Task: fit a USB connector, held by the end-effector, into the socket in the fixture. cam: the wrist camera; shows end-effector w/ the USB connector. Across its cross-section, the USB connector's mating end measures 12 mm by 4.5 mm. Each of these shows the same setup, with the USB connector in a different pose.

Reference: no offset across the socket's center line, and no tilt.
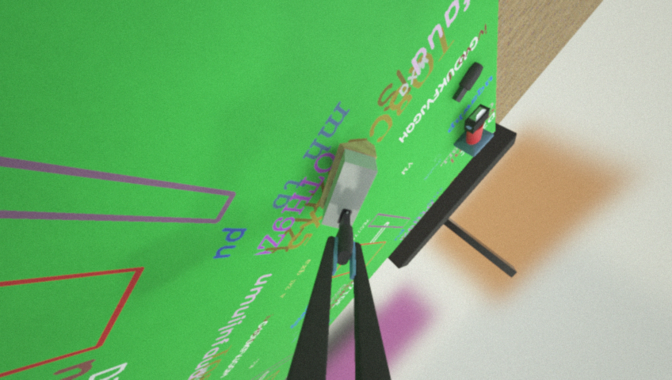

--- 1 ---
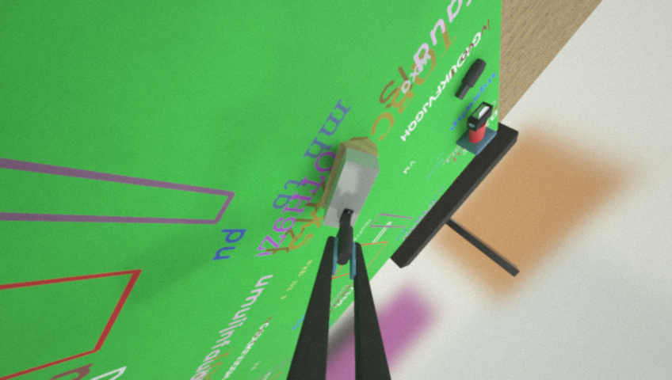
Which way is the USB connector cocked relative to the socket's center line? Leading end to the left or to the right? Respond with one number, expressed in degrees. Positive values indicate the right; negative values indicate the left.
+1

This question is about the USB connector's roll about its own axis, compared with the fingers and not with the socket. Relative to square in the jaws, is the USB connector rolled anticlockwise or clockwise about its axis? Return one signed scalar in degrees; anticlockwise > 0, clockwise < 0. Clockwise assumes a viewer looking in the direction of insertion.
0

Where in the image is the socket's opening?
(346, 216)

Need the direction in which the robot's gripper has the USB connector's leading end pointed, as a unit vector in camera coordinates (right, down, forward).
[0.06, -0.60, 0.80]

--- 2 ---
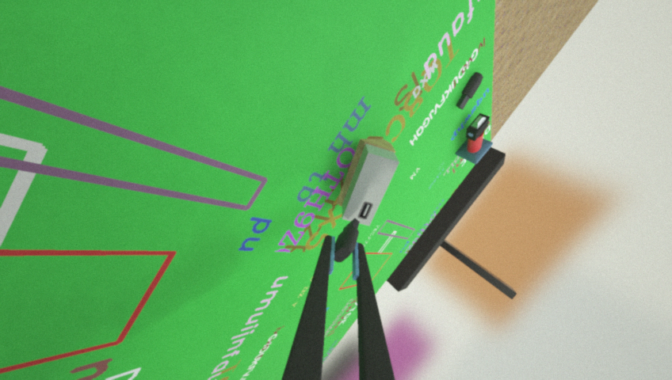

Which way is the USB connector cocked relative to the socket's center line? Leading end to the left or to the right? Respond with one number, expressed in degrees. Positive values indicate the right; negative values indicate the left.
+12

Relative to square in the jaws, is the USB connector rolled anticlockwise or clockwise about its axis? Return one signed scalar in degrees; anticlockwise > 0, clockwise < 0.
-22

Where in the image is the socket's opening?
(365, 210)

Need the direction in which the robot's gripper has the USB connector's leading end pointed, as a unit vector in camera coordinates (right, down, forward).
[0.23, -0.41, 0.88]

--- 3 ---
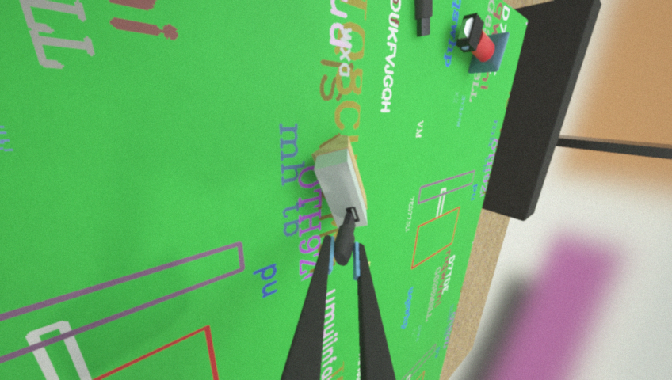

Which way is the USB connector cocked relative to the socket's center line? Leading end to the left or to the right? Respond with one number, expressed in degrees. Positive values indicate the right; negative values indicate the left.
+11

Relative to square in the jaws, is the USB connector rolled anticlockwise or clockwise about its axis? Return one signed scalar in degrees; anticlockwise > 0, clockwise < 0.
+32

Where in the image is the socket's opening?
(352, 215)

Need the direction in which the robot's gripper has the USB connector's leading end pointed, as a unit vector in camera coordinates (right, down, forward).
[0.23, -0.62, 0.75]
